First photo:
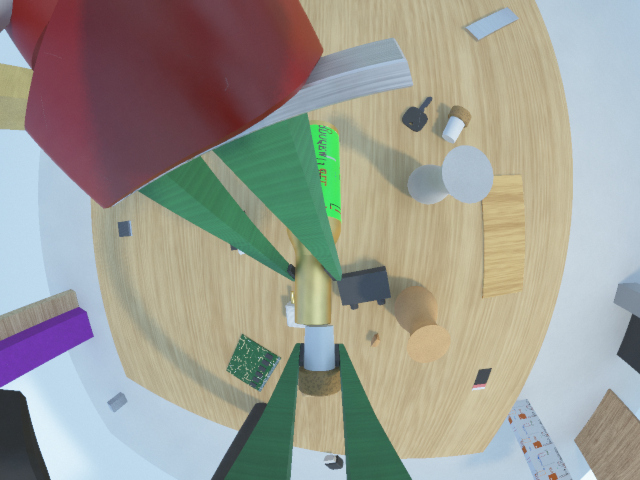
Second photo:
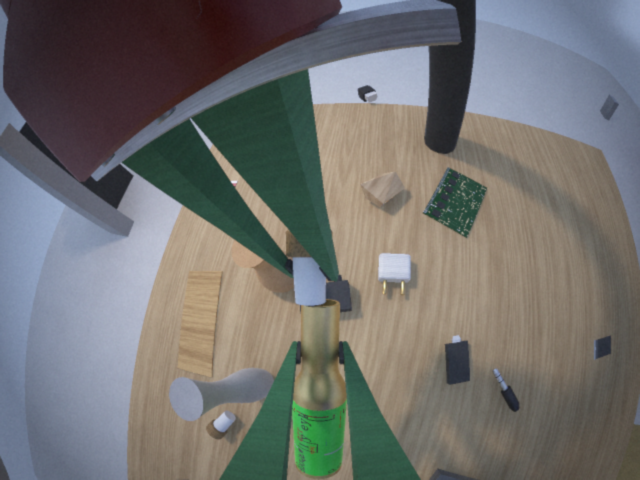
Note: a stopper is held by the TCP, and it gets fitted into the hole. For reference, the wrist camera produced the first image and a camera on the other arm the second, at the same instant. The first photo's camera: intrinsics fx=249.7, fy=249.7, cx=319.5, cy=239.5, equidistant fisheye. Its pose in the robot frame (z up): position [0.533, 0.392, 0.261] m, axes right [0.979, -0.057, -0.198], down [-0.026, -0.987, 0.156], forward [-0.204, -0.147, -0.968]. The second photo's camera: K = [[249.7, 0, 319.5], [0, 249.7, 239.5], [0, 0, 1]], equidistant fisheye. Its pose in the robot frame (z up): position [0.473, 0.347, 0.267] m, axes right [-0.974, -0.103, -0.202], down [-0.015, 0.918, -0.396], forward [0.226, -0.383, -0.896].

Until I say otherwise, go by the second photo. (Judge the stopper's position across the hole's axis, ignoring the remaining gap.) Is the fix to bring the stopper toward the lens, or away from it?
Away from the lens, 2.6 mm.

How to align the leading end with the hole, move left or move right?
Right

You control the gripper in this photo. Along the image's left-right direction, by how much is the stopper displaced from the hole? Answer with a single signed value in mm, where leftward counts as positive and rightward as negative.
+5.2 mm

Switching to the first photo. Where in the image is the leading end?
[319, 325]

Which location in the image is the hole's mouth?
[312, 323]

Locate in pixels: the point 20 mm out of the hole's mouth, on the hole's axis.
[312, 357]

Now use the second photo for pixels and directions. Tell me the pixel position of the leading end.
[310, 301]

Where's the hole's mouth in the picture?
[320, 302]

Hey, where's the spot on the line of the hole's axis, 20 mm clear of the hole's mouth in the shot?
[320, 264]

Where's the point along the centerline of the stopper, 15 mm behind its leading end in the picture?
[309, 272]

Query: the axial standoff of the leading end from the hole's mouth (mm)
0.9

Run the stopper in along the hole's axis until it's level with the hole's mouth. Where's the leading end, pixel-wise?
[310, 303]

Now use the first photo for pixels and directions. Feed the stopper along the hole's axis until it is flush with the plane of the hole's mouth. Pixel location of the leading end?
[319, 324]

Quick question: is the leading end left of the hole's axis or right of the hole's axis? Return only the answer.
Right
